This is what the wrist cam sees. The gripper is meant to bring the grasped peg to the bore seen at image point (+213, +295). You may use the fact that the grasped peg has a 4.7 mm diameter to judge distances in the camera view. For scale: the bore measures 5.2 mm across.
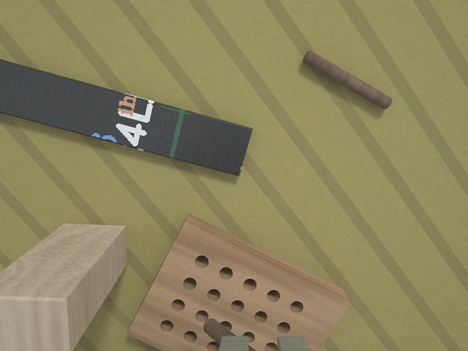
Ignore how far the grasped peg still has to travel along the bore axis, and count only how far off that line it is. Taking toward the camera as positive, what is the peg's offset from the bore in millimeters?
6 mm
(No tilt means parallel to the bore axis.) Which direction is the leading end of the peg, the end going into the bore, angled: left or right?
left
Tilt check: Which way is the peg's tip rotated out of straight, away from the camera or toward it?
The tip is rotated 17.6° away from the camera.
